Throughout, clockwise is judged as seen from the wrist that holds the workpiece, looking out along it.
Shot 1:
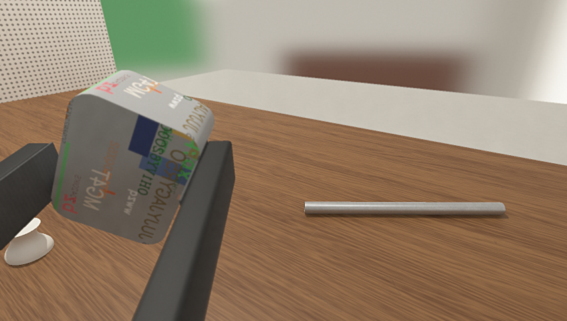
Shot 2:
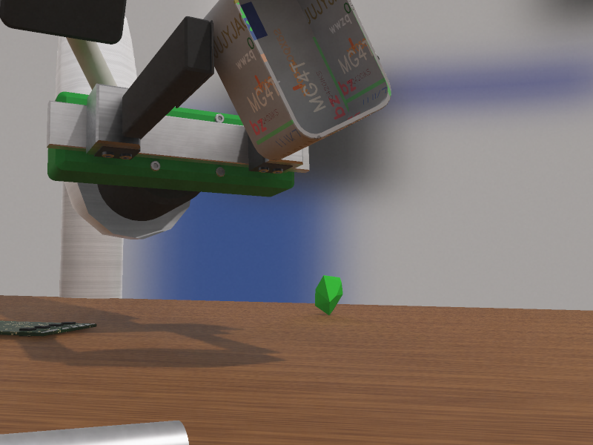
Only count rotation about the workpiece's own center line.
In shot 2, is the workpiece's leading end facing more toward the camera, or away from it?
Toward

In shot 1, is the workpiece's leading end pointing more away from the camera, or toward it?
Away

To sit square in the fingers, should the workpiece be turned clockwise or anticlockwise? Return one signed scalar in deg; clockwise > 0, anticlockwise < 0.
-28
